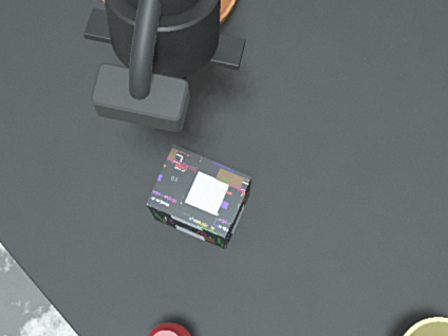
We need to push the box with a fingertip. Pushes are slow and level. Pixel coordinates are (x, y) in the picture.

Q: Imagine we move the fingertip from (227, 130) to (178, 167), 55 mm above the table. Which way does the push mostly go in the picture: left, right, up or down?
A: left

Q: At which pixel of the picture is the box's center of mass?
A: (200, 199)

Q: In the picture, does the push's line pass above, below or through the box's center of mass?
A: Above it

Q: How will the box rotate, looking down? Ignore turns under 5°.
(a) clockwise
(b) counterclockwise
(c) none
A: b
